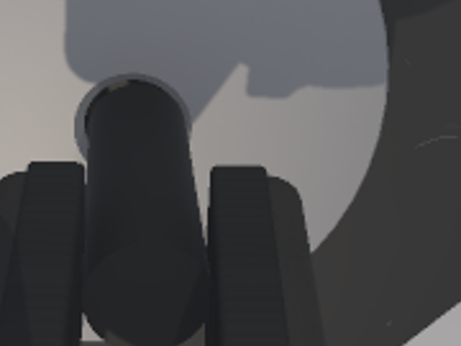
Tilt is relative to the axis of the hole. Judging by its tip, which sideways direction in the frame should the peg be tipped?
Right
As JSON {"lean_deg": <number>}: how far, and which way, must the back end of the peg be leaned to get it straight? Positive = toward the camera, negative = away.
{"lean_deg": 3}
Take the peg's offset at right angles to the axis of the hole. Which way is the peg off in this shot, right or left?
It's off to the right.
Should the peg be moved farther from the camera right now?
Yes
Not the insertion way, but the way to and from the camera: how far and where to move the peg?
1 mm farther from the camera
